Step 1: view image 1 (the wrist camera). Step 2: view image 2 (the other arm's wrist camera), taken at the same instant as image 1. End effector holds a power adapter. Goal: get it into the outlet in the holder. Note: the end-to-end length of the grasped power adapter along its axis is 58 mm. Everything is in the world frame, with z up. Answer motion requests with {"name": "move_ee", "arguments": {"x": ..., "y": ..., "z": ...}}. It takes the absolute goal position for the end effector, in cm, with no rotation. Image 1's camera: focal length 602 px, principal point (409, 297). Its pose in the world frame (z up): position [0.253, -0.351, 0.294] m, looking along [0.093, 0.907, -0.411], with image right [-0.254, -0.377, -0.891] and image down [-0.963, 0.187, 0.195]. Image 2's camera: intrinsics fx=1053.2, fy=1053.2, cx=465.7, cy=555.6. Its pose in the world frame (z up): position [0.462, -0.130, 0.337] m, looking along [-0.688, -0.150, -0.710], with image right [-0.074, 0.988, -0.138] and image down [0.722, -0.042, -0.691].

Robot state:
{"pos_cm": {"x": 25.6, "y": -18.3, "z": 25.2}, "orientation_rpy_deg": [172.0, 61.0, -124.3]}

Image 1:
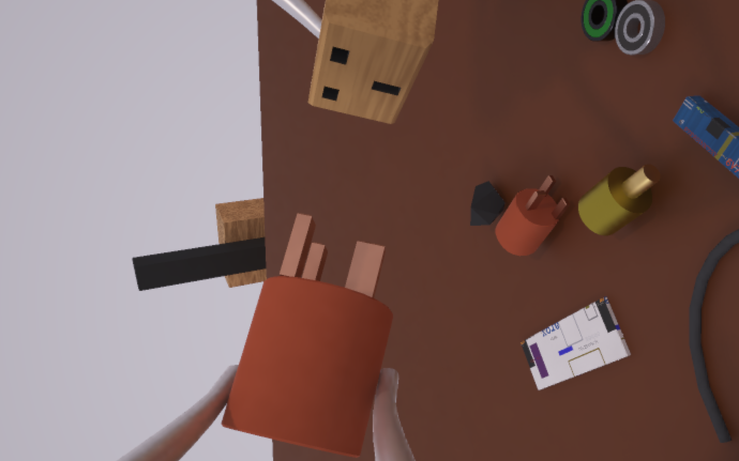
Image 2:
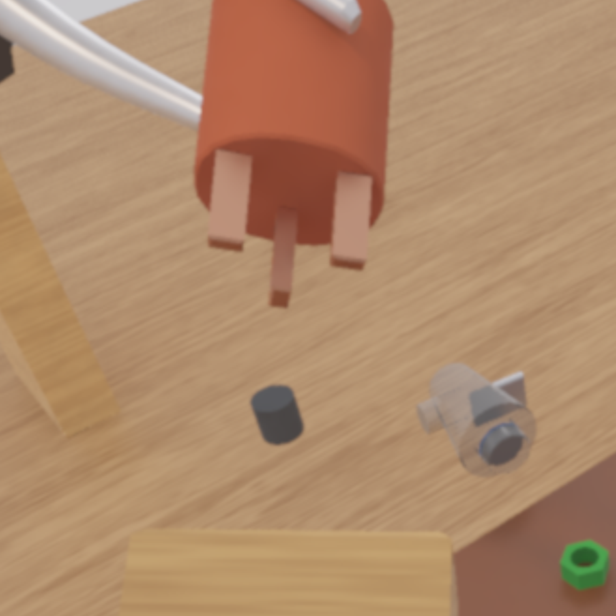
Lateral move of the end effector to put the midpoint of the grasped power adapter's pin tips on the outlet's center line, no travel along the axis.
{"name": "move_ee", "arguments": {"x": 25.6, "y": -17.2, "z": 25.1}}
